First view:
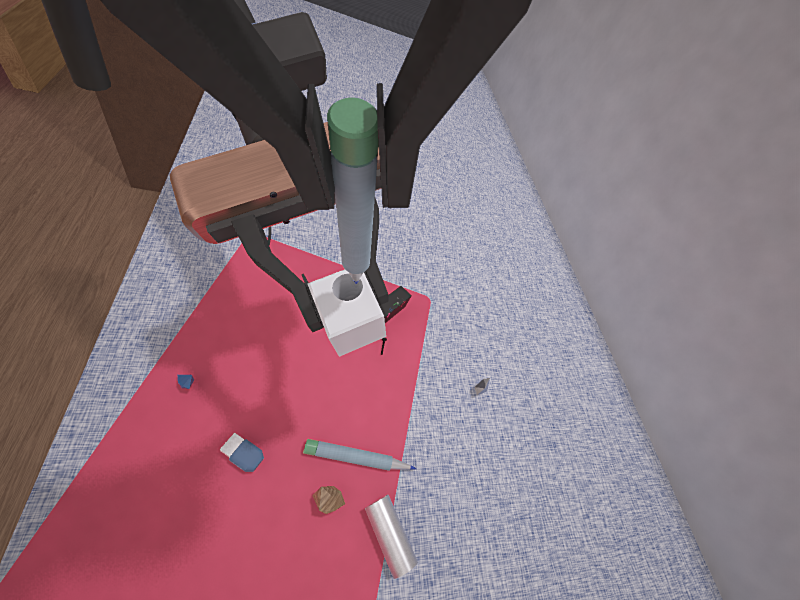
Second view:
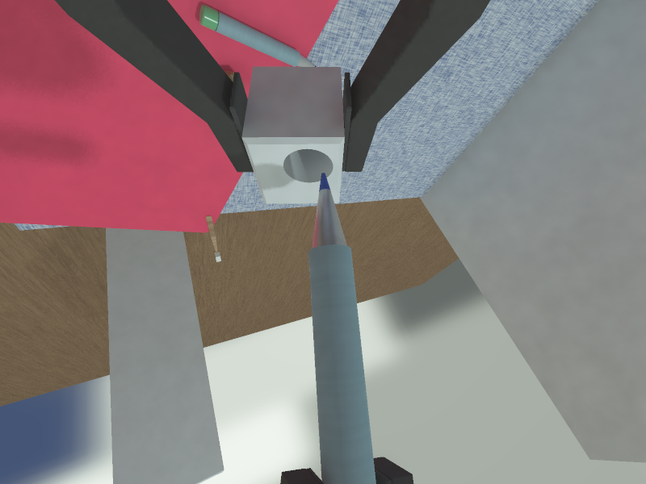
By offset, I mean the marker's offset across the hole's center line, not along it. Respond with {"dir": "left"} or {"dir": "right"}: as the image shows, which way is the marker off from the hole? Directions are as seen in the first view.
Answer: {"dir": "right"}
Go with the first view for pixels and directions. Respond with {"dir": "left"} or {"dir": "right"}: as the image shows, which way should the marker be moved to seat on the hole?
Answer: {"dir": "left"}
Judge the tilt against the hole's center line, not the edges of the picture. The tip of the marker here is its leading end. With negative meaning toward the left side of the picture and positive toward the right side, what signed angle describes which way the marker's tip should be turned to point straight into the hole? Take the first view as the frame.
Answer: +5°
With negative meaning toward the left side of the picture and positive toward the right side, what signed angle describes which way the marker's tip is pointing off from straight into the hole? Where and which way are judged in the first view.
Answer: -5°
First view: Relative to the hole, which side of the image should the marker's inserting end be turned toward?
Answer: Right
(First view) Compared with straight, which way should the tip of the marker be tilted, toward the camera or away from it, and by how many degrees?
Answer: Toward the camera, 7°
